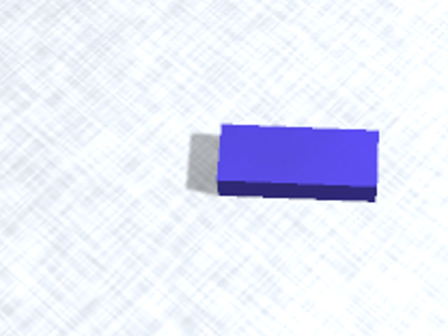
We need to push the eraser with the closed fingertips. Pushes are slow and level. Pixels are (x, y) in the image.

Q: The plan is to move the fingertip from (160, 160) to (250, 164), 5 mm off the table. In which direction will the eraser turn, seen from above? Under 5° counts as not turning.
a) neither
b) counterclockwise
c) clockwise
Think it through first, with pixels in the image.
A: In the image, it goes mostly right.
The center of mass is at (298, 163).
The push's line passes through the center of mass.
Pushing right, through the center of mass, slides it with almost no turn.
Answer: a
